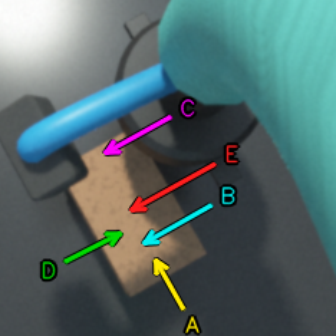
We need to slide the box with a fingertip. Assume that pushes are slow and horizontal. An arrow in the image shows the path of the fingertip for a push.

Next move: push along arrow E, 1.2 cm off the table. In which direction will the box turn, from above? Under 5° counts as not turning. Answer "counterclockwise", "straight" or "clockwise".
straight

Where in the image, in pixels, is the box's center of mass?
(129, 212)

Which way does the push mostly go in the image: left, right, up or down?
left

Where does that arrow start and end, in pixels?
From (214, 164) to (132, 209)
